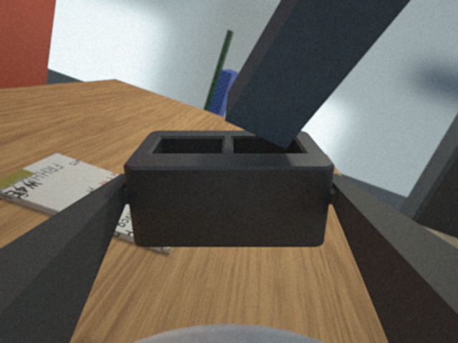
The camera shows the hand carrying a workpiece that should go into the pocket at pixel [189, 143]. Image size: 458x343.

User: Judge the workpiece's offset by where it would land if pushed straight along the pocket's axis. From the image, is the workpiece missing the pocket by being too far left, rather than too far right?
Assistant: No

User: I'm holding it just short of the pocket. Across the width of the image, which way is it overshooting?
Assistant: To the right.

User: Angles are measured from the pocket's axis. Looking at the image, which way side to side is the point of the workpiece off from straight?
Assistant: Left

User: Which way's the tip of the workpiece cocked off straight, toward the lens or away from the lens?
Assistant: Away

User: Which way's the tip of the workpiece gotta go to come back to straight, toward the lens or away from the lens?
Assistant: Toward
